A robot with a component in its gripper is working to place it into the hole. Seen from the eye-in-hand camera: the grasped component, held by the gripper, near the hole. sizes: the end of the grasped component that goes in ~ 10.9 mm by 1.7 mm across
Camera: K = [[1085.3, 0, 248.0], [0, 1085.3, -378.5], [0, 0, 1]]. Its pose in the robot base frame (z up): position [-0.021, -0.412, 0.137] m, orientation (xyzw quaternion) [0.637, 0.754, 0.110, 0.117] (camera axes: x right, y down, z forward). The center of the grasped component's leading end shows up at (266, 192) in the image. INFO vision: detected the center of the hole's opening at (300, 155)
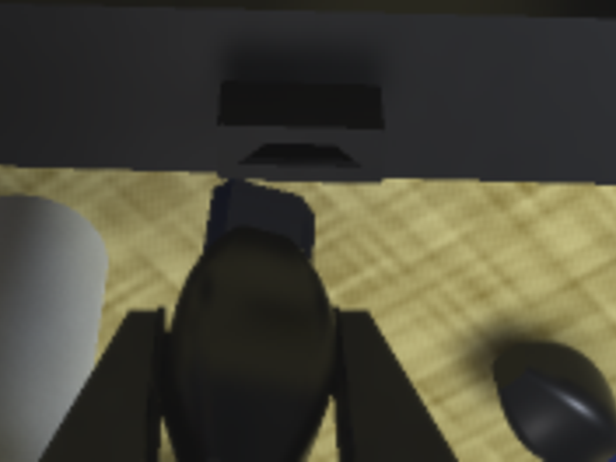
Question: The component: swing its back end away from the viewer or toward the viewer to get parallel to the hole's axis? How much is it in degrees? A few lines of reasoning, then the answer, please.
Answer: Tip at (266, 192)
20 mm back along its center line: (247, 378)
If it were straight, that would be at (261, 382)
The difference has a component of 3.3 px toward the viewer
At about 8.52 px/mm, that's 3.3 / 8.52 = 0.4 mm
Its back end leans asin(0.4 / 20) = 1° that way, so its tip points away from the viewer
=> Away, 1°
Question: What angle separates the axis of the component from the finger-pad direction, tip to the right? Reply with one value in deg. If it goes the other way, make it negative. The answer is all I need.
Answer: 6
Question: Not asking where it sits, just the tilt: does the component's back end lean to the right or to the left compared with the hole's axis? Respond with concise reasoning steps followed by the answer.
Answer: Tip at (266, 192)
20 mm back along its center line: (247, 378)
If it were straight, that would be at (261, 382)
The difference has a component of 14.1 px to the left
At about 11.69 px/mm, that's 14.1 / 11.69 = 1.2 mm
Its back end leans asin(1.2 / 20) = 3° that way, so its tip points to the right
=> Left
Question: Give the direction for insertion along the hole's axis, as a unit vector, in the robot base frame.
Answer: [0.00, 0.00, -1.00]
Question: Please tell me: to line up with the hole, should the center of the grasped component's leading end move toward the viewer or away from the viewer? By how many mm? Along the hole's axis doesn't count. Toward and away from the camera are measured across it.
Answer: Away, 6.8 mm
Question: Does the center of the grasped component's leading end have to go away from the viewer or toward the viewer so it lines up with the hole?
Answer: Away
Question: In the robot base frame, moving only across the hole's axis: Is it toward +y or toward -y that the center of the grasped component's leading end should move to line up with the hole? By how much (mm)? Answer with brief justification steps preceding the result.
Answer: Move to the right ≈ 3.7 mm, along [-0.17, 0.99, 0.00]
Move away from the viewer ≈ 6.8 mm, along [0.99, 0.17, 0.00]
y: 3.7 × 0.99 + 6.8 × 0.17 = 4.8 mm
=> +y, 4.8 mm
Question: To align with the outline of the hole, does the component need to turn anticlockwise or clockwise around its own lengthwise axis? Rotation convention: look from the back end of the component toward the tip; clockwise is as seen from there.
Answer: Anticlockwise
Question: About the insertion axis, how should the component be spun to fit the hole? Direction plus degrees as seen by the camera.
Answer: CCW 13°
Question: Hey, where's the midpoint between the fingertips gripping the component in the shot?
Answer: (248, 325)
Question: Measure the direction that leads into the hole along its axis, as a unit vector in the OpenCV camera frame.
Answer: [0.04, -0.31, 0.95]
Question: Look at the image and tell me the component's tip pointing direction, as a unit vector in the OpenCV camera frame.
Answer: [0.10, -0.30, 0.95]
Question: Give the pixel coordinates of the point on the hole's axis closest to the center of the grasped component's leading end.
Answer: (301, 244)
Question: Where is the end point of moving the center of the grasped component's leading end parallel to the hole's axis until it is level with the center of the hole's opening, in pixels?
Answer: (268, 106)
